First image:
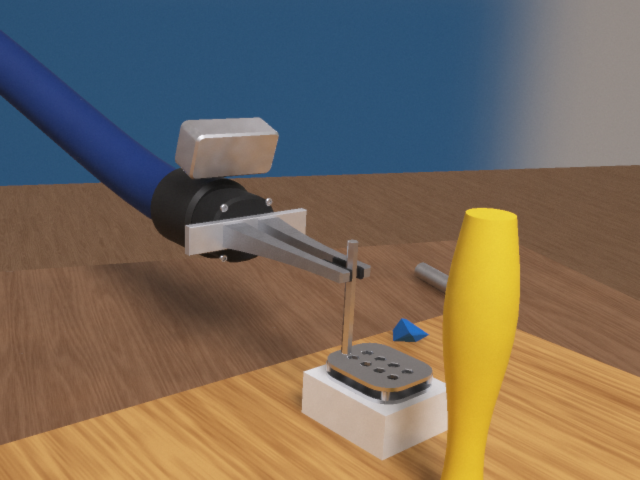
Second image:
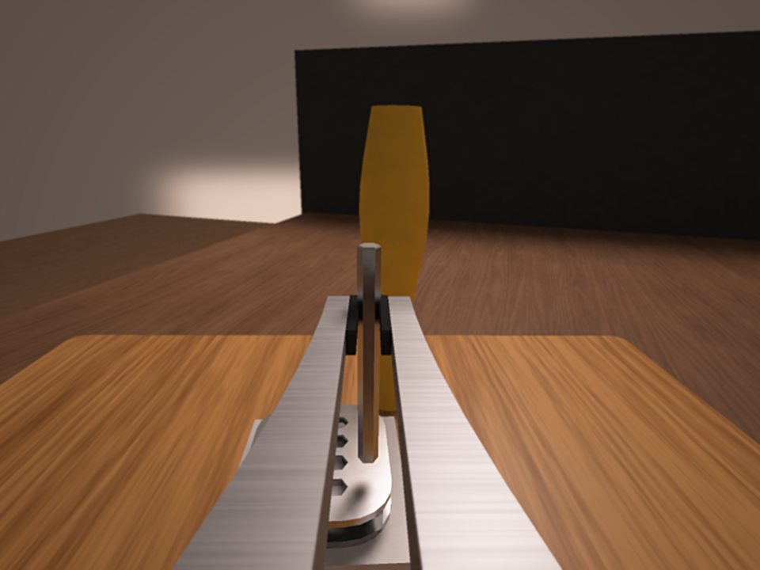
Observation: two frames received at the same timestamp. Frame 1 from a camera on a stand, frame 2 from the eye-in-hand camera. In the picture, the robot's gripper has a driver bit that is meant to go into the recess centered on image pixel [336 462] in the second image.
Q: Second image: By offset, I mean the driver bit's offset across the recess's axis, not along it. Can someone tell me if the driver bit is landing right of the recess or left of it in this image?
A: It's landing right of it.
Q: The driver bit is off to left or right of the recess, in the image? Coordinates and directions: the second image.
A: Right
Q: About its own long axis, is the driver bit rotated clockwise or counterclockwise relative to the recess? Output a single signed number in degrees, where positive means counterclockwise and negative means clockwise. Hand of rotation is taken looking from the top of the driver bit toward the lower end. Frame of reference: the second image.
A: -2
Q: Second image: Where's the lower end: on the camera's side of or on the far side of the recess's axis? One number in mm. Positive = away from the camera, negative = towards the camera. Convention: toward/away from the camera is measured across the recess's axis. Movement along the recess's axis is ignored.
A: -6.6
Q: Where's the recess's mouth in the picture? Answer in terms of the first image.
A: (366, 363)
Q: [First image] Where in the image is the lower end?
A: (346, 352)
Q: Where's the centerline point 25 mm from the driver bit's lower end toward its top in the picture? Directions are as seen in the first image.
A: (348, 311)
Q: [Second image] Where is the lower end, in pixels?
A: (368, 458)
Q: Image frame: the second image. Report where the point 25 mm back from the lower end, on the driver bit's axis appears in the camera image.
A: (368, 385)
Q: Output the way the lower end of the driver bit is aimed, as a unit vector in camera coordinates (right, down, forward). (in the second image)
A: [-0.01, 0.95, 0.32]
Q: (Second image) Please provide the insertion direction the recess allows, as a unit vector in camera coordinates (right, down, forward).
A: [-0.01, 0.95, 0.32]
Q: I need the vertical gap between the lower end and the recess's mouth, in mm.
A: 6.8
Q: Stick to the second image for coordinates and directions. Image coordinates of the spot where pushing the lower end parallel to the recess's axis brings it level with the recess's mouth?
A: (367, 476)
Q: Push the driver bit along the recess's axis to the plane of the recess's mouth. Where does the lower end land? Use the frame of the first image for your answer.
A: (345, 364)
